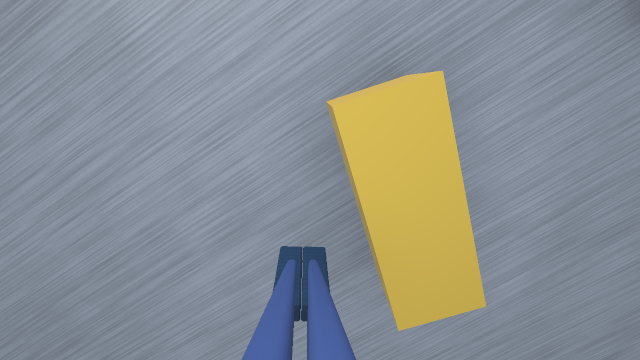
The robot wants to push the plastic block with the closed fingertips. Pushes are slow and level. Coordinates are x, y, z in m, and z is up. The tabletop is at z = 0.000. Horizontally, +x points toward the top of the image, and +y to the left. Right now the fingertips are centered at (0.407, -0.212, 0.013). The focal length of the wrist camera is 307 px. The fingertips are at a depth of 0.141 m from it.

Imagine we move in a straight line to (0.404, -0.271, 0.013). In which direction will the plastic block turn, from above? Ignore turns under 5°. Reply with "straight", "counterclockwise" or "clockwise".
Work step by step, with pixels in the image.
The push goes from (302, 253) to (428, 256).
In the image, it goes mostly right.
The center of mass is at (402, 199). Projected to the push's height, it's at (399, 195).
The push's line passes below the center of mass.
Pushing right, below the center of mass, turns it counterclockwise.
Answer: counterclockwise
